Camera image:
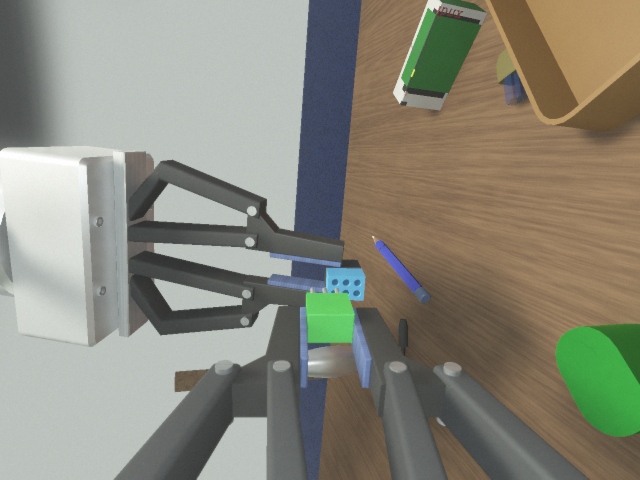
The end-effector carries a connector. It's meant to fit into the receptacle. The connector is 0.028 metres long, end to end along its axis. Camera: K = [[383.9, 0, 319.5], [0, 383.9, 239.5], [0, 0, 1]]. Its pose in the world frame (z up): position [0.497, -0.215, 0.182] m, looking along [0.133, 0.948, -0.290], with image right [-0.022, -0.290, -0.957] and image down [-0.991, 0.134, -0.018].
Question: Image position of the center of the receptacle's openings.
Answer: [346, 288]

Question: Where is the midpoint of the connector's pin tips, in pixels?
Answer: [324, 295]

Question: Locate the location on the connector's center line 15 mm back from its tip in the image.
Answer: [327, 311]

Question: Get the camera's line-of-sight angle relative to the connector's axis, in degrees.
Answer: 25

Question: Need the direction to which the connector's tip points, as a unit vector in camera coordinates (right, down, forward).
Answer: [-0.07, -0.28, 0.96]

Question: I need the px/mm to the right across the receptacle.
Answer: 2.2

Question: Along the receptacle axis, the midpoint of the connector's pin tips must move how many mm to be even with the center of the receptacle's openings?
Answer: 12 mm

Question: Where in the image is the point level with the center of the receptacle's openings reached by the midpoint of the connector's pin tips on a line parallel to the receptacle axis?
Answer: [322, 284]

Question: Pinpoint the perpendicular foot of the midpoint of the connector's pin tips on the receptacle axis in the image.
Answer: [349, 299]

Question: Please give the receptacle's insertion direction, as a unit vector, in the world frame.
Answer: [0.39, 0.89, -0.23]

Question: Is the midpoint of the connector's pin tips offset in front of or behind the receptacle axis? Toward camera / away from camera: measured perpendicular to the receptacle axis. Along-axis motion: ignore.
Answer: in front

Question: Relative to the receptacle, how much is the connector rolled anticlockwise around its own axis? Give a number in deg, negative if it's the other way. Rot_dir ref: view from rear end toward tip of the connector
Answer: 0

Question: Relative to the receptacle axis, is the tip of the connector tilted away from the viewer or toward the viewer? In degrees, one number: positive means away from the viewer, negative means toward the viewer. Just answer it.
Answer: -1

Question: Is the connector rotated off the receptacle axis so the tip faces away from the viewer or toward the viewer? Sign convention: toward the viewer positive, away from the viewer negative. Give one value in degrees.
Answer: 1

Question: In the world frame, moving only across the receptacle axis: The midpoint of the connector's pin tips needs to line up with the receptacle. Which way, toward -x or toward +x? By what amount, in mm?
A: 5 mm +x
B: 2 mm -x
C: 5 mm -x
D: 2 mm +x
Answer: B

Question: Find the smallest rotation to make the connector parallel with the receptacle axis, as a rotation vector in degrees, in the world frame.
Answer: [-1, 1, 1]

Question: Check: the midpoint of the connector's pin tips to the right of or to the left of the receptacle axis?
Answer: left

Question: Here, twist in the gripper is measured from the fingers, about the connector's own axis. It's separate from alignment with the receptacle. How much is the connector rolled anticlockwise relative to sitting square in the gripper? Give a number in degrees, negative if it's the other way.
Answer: 0
